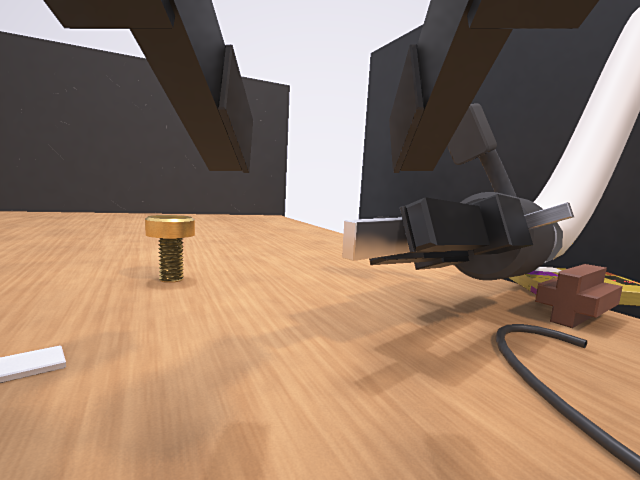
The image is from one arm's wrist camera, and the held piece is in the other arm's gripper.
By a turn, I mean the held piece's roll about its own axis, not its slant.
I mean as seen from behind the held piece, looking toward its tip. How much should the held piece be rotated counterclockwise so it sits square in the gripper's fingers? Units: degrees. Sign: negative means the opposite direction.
-24
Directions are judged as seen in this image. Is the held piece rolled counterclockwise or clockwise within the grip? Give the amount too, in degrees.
Clockwise, 24 degrees
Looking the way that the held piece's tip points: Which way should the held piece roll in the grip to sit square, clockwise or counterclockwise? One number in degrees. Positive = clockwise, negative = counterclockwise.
+24
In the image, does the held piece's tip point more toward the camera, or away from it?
Toward
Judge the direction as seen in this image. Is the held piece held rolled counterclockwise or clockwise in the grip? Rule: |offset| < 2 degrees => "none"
Clockwise
